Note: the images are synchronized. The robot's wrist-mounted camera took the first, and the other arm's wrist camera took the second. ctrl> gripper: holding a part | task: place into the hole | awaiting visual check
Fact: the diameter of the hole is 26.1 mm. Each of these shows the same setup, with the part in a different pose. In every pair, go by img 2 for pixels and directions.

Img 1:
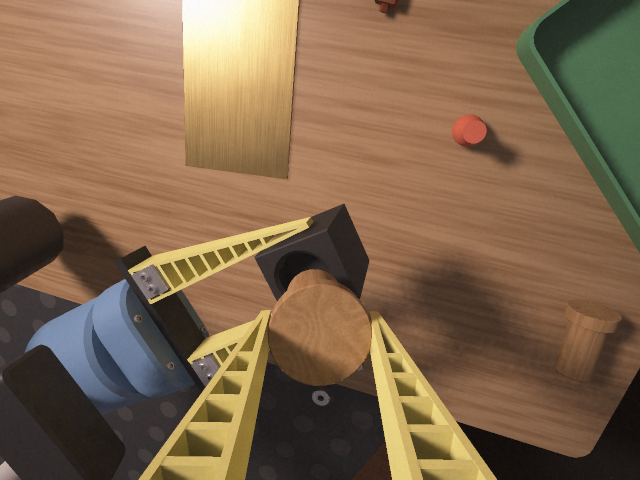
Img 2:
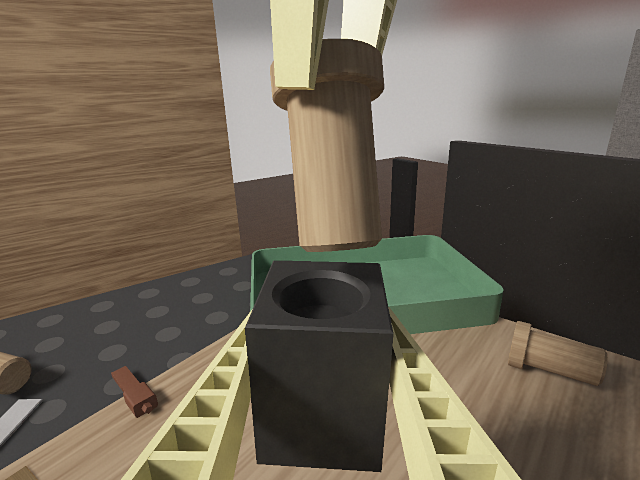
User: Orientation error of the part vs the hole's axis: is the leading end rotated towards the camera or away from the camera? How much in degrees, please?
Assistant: 20° towards
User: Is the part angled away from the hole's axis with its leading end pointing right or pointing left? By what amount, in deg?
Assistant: 6° right
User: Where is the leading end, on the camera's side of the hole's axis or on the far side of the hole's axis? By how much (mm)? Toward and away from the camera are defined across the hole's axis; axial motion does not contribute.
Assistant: 6 mm to the far side

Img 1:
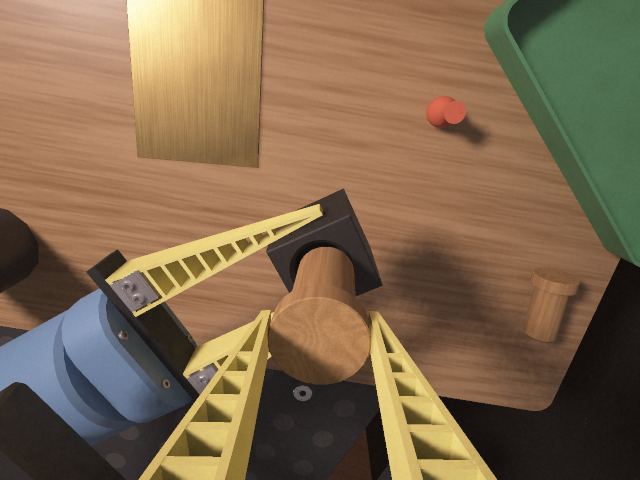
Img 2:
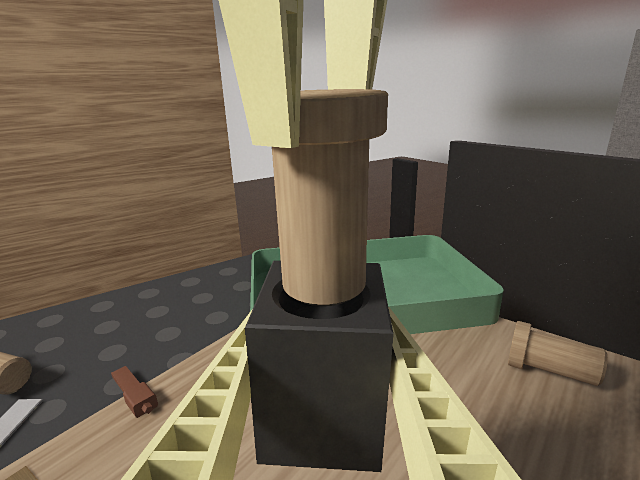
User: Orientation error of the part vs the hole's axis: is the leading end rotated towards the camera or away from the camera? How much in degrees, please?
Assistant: 3° away
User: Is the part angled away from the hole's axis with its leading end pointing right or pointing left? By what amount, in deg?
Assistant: 2° right
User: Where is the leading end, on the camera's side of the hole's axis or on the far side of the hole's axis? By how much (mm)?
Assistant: 2 mm to the far side

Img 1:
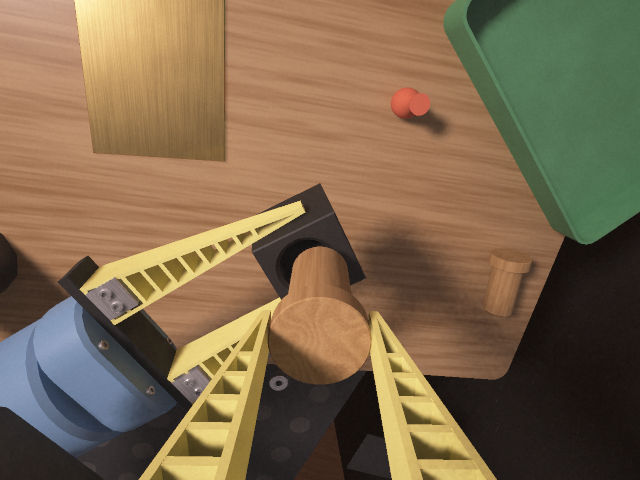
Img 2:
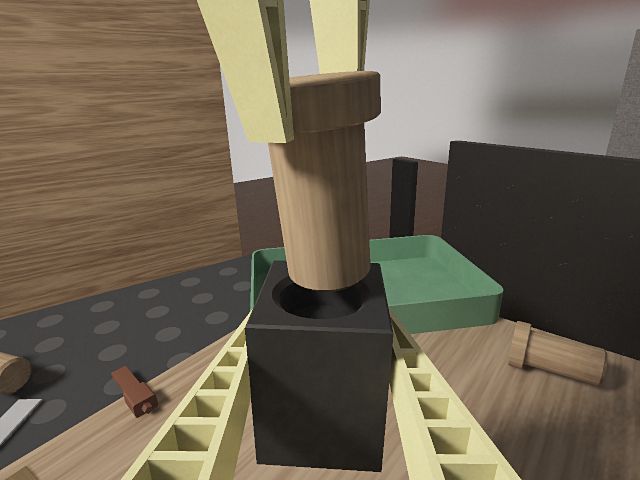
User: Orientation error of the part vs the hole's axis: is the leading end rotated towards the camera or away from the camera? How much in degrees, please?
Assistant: 5° away
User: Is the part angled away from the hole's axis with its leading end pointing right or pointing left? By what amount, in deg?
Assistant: 5° right
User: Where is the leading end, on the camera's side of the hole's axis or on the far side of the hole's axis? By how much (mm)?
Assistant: 5 mm to the far side

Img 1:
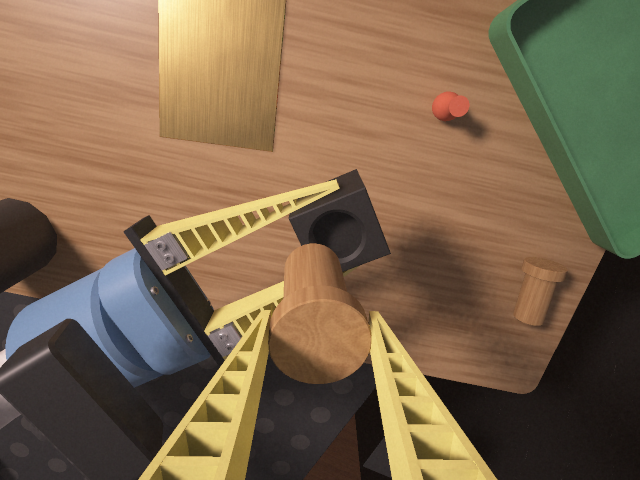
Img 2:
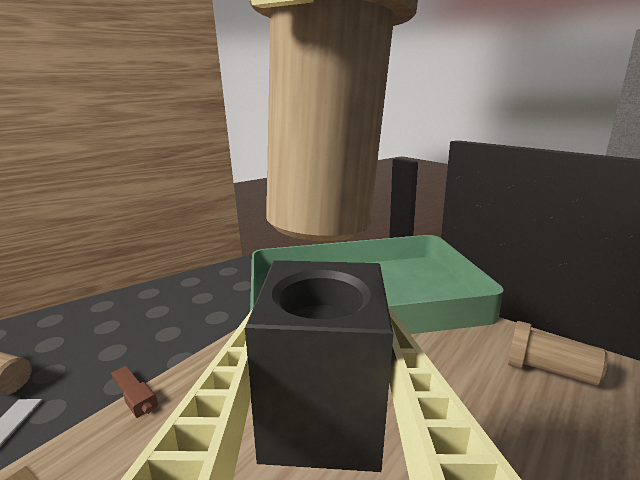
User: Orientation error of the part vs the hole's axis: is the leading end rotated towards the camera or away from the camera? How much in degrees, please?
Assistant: 3° towards
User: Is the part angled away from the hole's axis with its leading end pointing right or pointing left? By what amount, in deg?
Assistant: 4° left
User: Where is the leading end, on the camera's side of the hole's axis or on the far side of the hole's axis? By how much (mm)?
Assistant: 13 mm to the camera's side

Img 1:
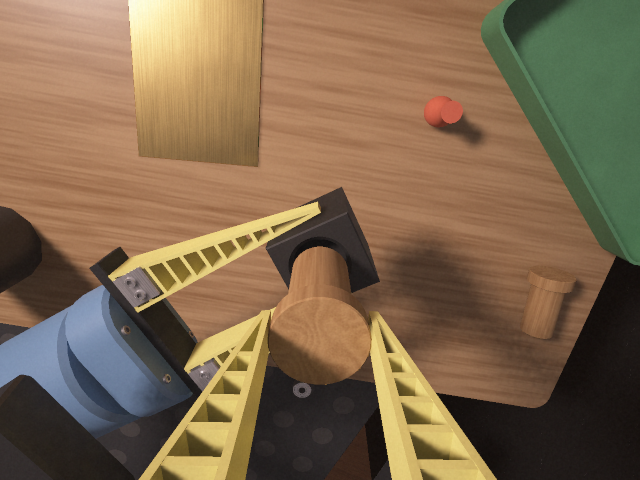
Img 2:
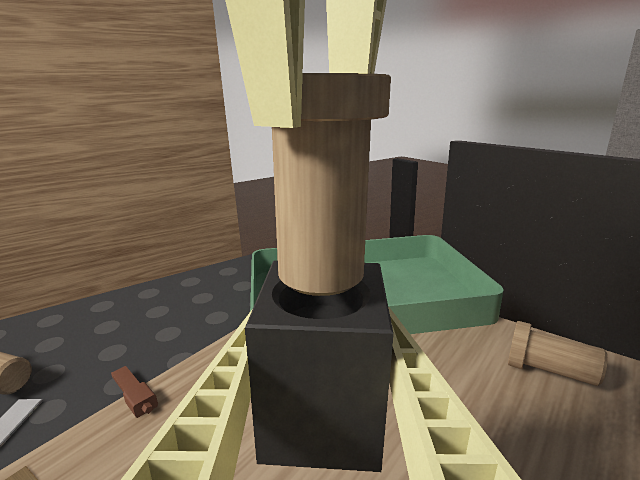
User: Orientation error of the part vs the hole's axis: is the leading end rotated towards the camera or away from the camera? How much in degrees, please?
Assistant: 0°
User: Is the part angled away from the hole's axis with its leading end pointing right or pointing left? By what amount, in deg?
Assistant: 0°
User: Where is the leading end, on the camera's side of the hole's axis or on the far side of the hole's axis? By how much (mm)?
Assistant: 0 mm

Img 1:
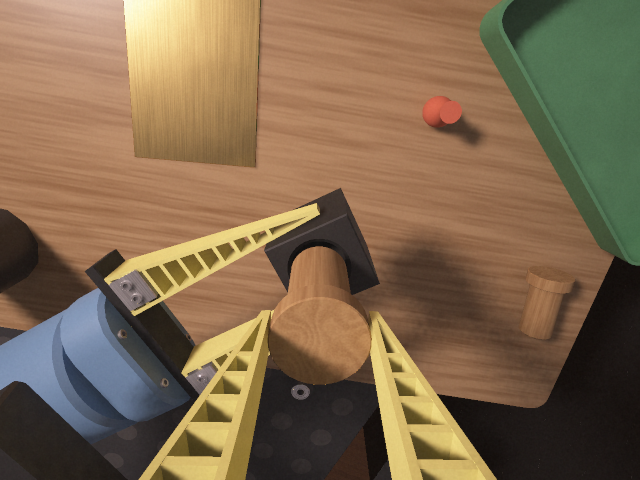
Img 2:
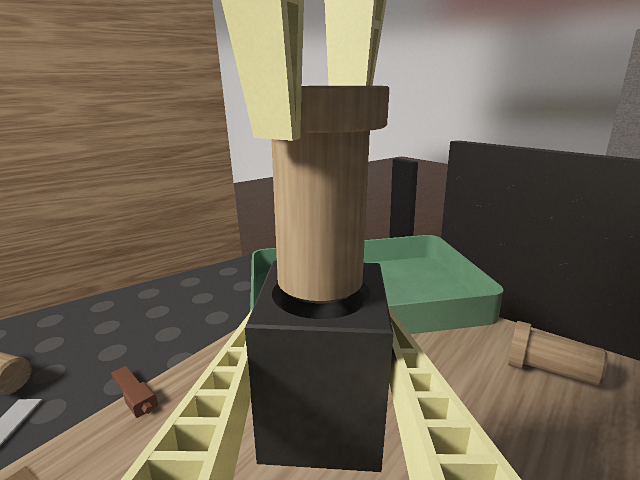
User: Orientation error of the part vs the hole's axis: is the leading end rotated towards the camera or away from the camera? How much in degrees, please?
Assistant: 0°
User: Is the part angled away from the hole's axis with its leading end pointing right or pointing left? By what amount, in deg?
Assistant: 0°
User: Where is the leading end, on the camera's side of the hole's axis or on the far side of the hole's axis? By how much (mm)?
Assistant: 0 mm
